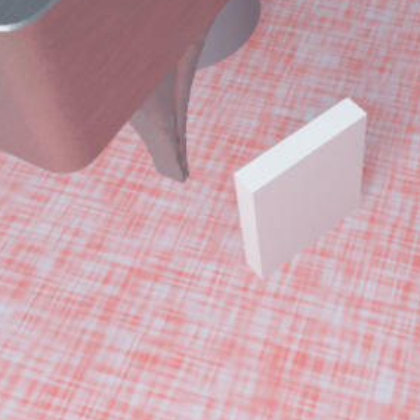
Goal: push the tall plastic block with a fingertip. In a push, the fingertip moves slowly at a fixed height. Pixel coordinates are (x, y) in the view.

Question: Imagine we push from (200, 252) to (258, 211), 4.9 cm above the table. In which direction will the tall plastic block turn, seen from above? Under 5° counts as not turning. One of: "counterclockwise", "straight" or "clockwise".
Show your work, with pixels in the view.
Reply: In the view, it goes mostly right.
The center of mass is at (303, 191). Projected to the push's height, it's at (303, 179).
The push's line passes through the center of mass.
Pushing right, through the center of mass, slides it with almost no turn.
Answer: straight
